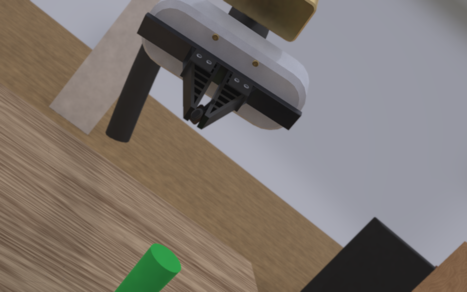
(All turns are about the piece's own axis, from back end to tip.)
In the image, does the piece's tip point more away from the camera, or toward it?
Toward
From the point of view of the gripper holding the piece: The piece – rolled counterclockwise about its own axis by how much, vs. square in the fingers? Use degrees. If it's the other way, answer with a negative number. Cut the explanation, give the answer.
+18
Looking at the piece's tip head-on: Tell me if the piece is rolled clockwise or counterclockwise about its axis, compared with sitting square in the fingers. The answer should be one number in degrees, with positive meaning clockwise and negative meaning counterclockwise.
+18
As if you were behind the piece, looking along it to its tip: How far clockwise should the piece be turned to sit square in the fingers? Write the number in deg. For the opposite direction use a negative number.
+18
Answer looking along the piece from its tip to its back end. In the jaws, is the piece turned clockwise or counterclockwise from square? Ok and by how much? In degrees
Clockwise, 18°
